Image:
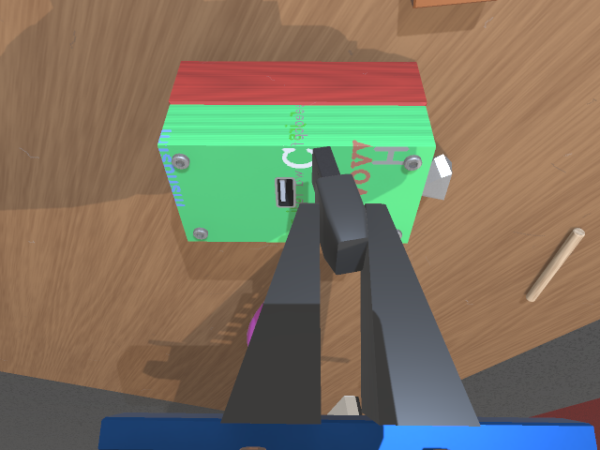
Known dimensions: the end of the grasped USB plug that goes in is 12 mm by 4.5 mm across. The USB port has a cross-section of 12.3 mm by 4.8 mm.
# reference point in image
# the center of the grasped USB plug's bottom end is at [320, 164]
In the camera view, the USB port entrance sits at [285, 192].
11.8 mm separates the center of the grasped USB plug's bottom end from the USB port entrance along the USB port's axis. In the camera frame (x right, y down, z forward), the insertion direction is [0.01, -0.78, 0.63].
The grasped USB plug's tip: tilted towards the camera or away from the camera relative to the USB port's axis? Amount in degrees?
0°

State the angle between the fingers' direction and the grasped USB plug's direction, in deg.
25

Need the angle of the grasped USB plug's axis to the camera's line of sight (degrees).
45

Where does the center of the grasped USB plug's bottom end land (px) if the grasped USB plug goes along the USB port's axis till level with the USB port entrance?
[319, 133]

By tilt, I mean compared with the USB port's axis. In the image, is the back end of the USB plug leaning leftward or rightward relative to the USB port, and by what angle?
Rightward, 12°

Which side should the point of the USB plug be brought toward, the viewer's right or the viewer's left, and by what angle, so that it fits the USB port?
The viewer's right, 12°

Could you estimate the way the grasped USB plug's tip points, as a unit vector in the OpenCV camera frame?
[-0.20, -0.76, 0.62]

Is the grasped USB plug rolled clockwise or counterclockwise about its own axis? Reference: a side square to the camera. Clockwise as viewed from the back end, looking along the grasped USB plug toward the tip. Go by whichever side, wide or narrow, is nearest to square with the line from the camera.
clockwise

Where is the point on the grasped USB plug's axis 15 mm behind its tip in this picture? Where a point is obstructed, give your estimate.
[335, 208]

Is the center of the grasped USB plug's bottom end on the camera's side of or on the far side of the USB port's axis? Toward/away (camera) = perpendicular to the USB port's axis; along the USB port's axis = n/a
camera's side

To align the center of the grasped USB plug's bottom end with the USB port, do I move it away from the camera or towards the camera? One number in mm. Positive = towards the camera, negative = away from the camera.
-23.6
